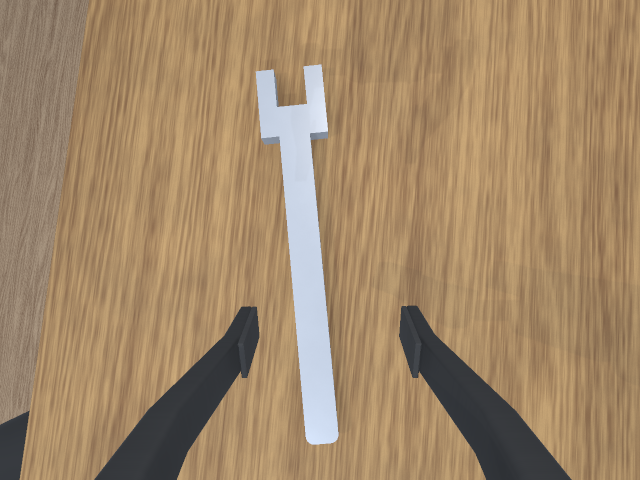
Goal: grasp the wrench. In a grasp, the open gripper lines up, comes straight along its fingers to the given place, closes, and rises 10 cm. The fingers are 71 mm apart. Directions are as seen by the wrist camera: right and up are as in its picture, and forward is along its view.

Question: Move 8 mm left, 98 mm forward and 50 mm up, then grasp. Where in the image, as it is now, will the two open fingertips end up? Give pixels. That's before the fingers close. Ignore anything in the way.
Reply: [271, 228] and [360, 227]

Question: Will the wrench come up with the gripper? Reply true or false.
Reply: true
